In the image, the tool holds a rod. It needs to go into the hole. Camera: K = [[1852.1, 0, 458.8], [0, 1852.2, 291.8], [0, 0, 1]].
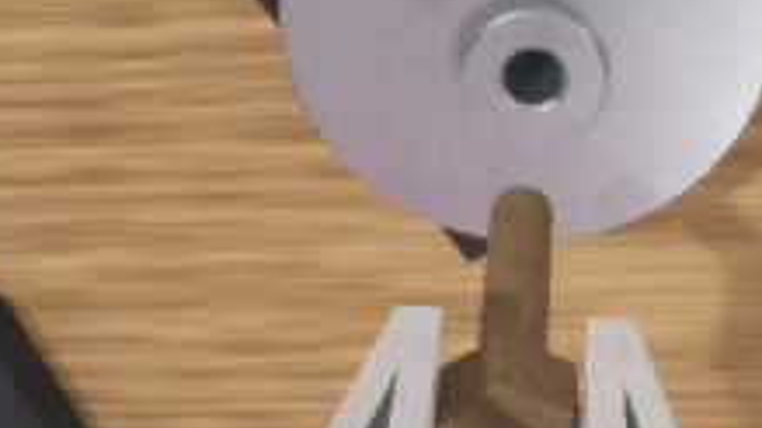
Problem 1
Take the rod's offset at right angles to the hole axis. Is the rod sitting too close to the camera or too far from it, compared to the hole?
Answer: Too far
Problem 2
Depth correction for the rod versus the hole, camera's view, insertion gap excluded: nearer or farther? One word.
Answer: nearer
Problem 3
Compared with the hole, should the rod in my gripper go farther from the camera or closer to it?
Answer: It should go closer to the camera.
